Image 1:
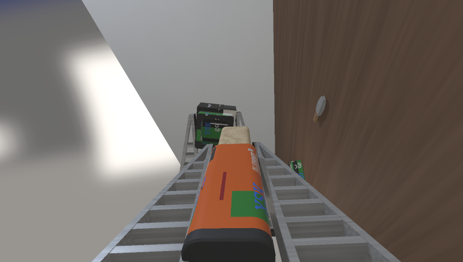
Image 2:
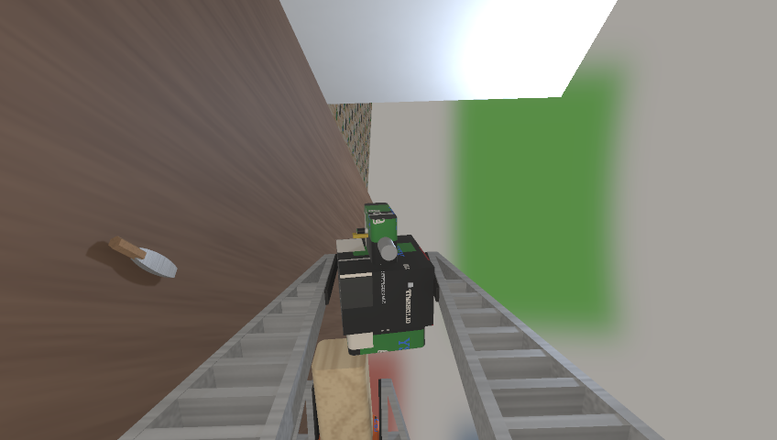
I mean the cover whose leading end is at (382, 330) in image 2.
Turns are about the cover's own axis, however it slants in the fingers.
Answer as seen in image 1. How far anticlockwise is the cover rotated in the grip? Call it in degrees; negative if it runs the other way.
-8
